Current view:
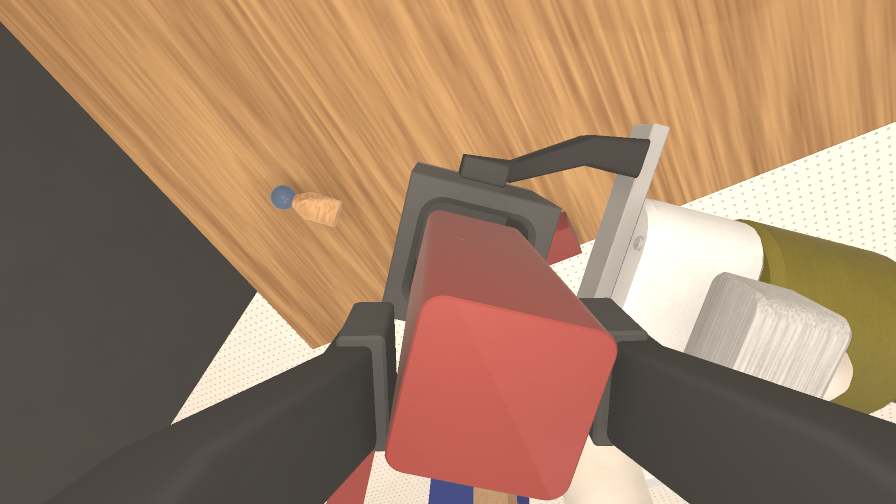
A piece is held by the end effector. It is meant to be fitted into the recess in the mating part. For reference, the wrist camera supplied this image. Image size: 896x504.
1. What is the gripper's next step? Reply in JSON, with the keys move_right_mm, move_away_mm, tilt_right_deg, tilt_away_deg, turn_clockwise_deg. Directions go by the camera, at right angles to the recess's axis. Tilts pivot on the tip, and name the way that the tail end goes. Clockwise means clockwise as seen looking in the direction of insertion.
{"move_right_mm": 0.9, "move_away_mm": 0.5, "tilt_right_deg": 0, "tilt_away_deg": 0, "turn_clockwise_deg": 0}
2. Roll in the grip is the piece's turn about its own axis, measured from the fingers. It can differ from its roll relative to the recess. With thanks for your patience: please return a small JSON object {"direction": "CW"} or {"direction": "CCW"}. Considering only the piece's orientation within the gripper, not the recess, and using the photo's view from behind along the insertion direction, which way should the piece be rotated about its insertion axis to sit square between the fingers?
{"direction": "CCW"}
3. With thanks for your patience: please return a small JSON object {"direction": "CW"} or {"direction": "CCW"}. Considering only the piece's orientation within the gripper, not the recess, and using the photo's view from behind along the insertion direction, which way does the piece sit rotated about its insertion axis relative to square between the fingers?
{"direction": "CW"}
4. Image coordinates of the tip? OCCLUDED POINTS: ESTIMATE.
[465, 264]
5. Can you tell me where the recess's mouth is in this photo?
[468, 263]
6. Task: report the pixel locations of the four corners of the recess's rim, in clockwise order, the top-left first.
[428, 199], [533, 225], [504, 323], [404, 300]
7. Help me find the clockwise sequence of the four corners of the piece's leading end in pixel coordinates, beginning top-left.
[430, 207], [524, 230], [498, 318], [408, 297]
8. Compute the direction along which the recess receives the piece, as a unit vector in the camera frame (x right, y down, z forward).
[-0.02, -0.25, 0.97]
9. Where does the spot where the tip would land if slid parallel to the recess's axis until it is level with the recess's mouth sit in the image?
[465, 262]
